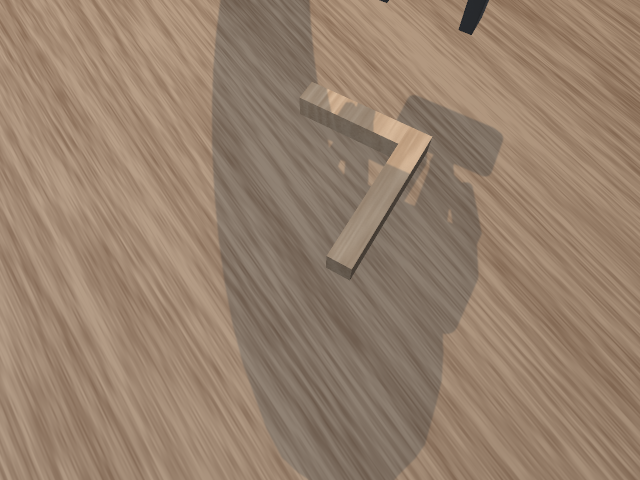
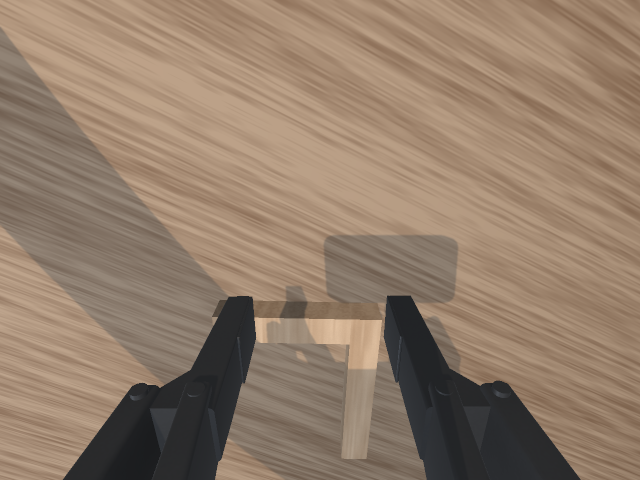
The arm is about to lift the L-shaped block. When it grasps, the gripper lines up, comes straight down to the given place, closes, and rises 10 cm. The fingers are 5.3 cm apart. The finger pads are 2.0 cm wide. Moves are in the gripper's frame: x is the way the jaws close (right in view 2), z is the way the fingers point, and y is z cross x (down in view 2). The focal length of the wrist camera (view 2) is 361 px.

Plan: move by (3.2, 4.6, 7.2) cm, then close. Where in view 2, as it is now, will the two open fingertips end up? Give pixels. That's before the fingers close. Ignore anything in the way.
(329, 310) and (411, 310)

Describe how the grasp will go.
A finger hits the L-shaped block on the way in.
